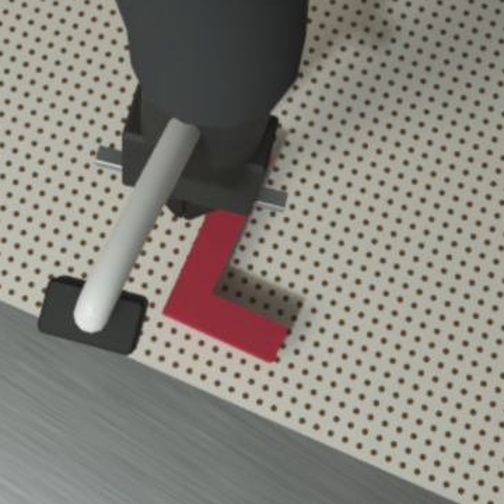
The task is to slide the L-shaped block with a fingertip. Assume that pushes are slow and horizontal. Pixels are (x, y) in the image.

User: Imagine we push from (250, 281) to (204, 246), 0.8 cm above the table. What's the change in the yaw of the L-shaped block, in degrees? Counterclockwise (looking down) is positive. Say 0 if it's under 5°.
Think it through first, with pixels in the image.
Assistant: In the image, it goes mostly left.
The center of mass is at (224, 263).
The push's line passes through the center of mass.
Pushing left, through the center of mass, slides it with almost no turn.
Answer: 0
